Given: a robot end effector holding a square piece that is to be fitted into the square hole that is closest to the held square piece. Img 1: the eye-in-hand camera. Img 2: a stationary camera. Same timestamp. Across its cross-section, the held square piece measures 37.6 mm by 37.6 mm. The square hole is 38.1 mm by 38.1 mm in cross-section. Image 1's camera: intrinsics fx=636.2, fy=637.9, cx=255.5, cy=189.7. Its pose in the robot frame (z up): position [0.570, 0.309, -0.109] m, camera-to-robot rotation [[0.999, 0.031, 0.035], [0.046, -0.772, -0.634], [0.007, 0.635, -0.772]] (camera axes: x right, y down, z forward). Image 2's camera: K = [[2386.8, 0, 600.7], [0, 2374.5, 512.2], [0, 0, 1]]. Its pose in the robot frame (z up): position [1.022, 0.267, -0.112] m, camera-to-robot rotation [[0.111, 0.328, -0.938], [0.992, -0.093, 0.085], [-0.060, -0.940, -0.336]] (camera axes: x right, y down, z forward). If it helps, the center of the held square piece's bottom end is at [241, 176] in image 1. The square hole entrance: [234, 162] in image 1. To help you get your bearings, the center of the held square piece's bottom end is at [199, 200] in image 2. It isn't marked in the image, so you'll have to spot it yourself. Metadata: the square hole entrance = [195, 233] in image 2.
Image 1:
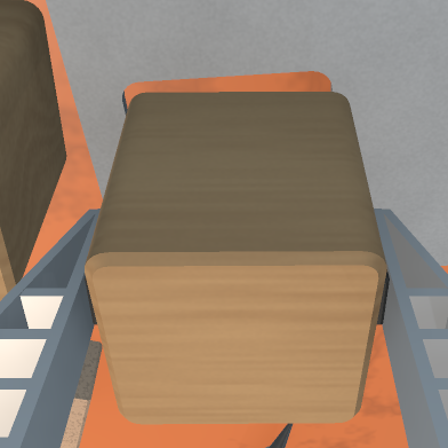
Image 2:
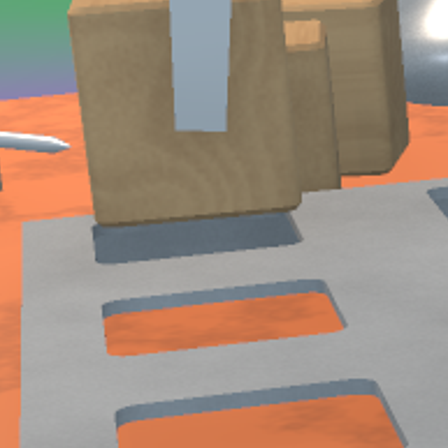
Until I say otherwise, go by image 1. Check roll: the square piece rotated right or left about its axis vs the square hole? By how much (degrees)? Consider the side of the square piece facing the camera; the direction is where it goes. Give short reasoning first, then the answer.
Across its leading end, its midline runs from [146, 176] to [335, 176]
Matched to the square hole, that would run from [147, 181] to [335, 171]
So it's rolled about 4° right
So: right, 4°
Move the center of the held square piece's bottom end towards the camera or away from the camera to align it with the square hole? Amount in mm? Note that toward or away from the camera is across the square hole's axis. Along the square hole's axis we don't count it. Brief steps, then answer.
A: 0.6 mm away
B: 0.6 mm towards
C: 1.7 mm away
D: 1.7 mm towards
Image 1: leading end at [241, 176], square hole at [234, 162]
Image 2: leading end at [199, 200], square hole at [195, 233]
Let g be the gap along the axis, d the offset away from image 1's camera, and s the offset to the right in image 1
s ≈ 1.4 mm
In image 1 it looks 2.5 mm out along the axis: 0.6 g + 0.8 d - 0.01 s = 2.5
In image 2 it looks 6.0 mm out along the axis: 0.98 g + 0.01 d - 0.21 s = 6.0
Solving: g = 6.4 mm, d = -1.7 mm
So: C
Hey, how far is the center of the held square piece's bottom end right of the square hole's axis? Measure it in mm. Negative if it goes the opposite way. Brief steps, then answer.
Leading end at [241, 176], square hole at [234, 162]
Gap along the axis ≈ 6.5 mm
Pushed straight in, it lands at [241, 155]
Its miss has a component of 7.0 px right
Scale that way ≈ 5.12 px/mm
Offset = 7.0 / 5.12 = 1.4 mm
So: 1.4
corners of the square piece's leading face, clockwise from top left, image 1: [135, 94], [343, 94], [328, 244], [155, 244]
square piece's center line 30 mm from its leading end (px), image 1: [238, 300]
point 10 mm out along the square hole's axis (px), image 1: [233, 195]
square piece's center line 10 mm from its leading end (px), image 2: [193, 148]
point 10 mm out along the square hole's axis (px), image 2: [189, 181]
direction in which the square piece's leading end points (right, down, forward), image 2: [0.06, 0.94, 0.34]
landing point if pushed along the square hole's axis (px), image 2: [203, 234]
